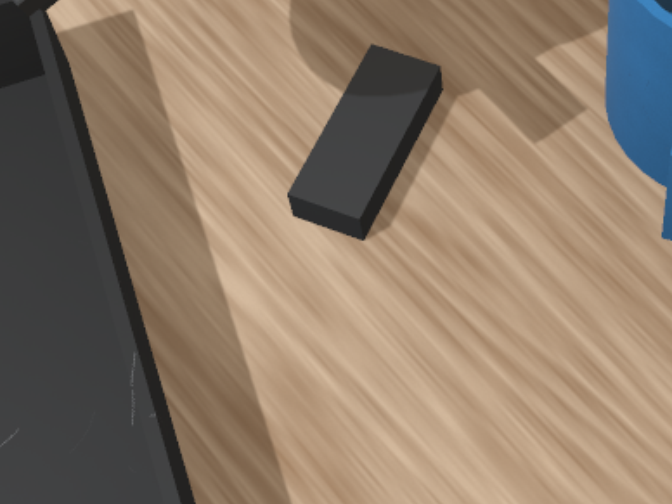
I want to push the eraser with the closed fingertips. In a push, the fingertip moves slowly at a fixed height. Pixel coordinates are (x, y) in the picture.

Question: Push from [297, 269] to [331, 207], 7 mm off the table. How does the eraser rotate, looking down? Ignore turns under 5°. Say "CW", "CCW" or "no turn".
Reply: no turn
